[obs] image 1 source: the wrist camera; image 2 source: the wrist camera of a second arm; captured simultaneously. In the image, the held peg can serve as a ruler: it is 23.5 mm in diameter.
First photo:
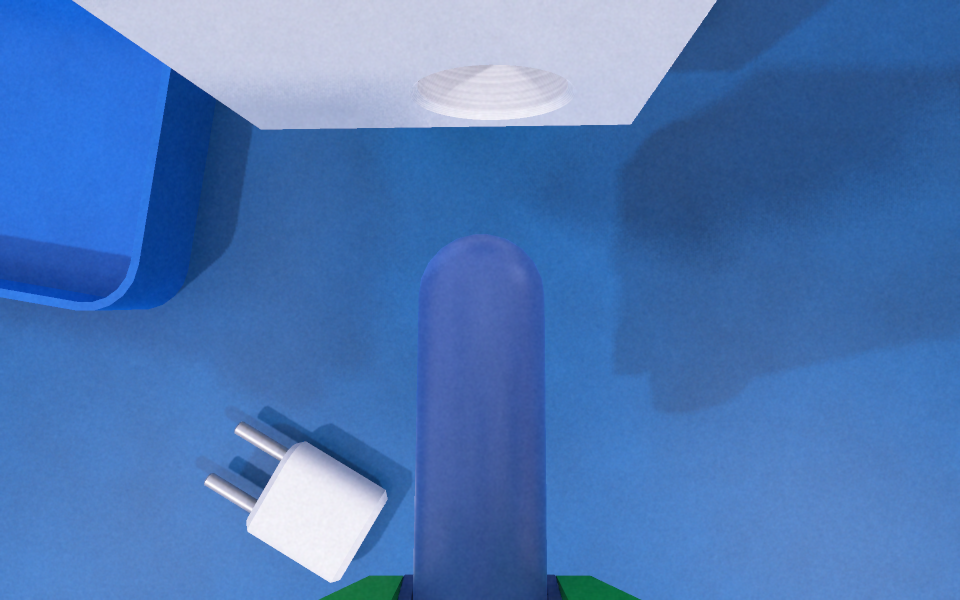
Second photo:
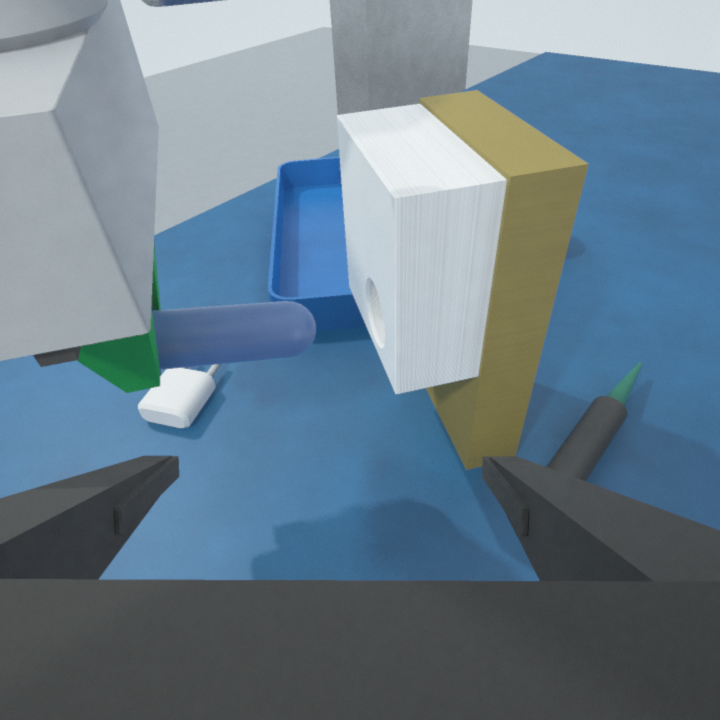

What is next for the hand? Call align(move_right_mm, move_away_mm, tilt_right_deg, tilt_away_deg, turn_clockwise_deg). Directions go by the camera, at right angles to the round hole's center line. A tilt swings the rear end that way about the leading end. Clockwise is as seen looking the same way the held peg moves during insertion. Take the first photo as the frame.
align(2.0, -2.8, 0, 8, 0)
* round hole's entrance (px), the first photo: (492, 96)
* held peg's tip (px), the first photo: (481, 236)
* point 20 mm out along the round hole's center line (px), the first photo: (492, 204)
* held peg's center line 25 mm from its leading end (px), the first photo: (481, 369)
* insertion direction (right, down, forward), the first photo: [0.00, -1.00, 0.00]
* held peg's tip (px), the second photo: (315, 326)
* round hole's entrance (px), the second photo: (374, 313)
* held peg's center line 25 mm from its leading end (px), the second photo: (255, 332)
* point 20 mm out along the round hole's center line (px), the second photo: (328, 322)
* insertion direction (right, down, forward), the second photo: [0.97, -0.20, 0.14]
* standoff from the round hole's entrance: 2.57 cm
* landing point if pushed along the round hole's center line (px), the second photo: (373, 315)
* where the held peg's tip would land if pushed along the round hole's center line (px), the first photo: (481, 101)
